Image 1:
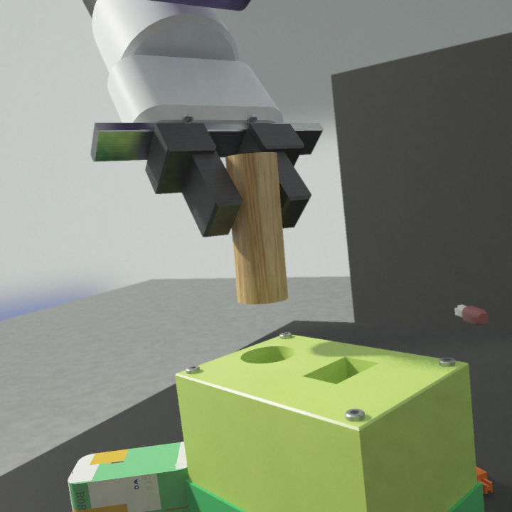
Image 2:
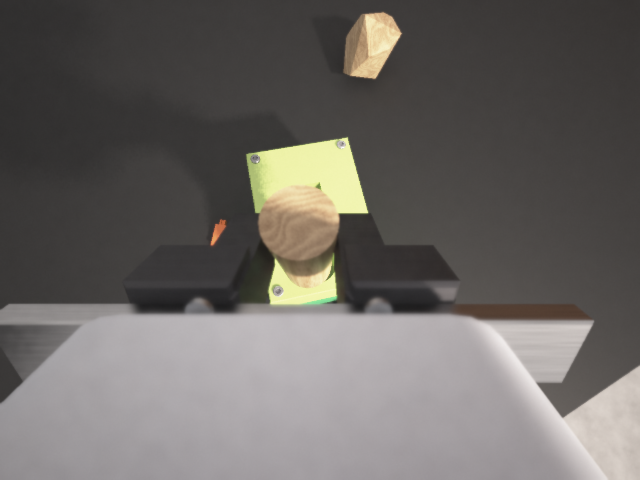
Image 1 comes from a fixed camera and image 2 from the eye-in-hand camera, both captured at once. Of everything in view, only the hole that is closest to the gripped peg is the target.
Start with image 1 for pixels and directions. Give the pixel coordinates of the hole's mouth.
[268, 354]
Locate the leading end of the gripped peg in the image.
[262, 299]
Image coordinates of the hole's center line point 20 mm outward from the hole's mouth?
[263, 309]
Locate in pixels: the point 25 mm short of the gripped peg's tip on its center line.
[258, 243]
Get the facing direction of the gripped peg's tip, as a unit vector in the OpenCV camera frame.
[0.08, 0.99, 0.09]
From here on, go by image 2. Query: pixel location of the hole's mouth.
[315, 262]
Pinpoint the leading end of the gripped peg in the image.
[307, 265]
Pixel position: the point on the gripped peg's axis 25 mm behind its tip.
[305, 253]
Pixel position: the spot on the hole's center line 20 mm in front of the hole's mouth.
[316, 254]
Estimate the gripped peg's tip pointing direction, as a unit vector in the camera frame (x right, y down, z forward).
[0.00, 0.28, 0.96]
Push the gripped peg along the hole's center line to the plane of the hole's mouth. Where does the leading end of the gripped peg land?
[307, 273]
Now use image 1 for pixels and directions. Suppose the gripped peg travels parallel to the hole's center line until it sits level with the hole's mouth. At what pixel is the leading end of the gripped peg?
[268, 349]
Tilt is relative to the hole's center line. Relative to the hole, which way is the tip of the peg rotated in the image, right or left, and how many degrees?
Left, 2 degrees
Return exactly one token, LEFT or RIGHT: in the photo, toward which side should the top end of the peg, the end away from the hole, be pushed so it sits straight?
LEFT
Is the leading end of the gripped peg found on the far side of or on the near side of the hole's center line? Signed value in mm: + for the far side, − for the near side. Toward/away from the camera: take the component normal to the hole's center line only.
7.6
